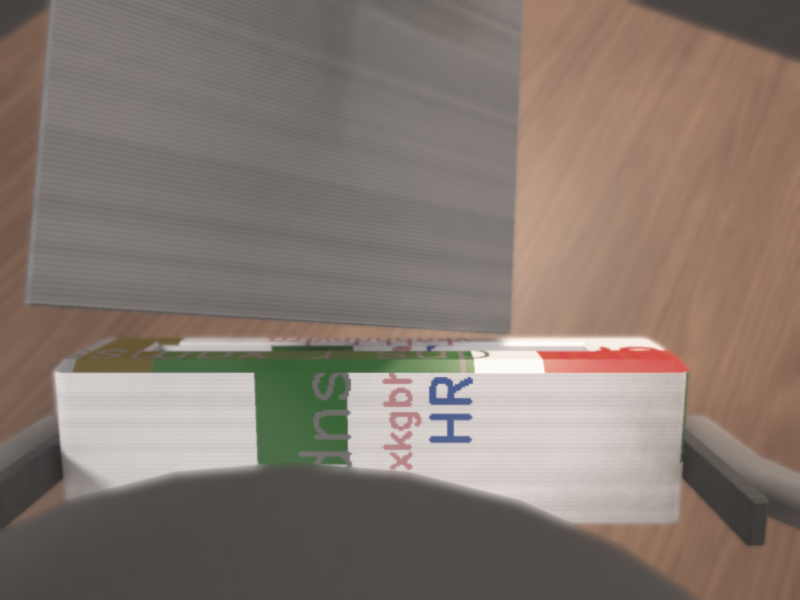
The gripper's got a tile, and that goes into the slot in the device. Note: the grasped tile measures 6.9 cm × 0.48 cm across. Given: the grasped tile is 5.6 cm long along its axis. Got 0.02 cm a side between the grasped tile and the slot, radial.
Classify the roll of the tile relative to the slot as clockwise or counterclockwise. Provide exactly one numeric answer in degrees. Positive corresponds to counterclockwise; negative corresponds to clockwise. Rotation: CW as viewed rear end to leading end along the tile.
+36
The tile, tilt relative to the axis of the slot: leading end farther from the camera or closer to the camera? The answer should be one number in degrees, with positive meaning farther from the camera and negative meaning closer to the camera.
-13
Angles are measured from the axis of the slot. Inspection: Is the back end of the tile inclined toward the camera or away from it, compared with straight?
The back end is inclined 13° away from the camera.
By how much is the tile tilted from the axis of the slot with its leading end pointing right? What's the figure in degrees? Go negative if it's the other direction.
-4
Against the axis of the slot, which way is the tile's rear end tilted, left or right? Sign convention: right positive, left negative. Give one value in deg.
+4
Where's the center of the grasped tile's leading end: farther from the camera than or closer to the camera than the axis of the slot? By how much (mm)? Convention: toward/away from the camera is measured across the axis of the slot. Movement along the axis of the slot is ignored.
14.1 mm closer
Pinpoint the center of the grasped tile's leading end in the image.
(316, 322)
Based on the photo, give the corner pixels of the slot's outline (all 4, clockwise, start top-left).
(146, 350), (159, 342), (583, 342), (592, 350)
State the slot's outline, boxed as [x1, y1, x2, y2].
[146, 342, 592, 350]
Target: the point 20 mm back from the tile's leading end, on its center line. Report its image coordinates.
(324, 178)
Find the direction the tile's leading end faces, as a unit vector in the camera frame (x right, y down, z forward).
[-0.05, 1.00, -0.07]
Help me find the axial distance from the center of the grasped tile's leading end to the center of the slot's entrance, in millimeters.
6.8
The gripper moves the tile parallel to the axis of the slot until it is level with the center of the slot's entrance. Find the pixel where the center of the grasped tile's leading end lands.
(317, 371)
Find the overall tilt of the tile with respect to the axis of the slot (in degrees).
13
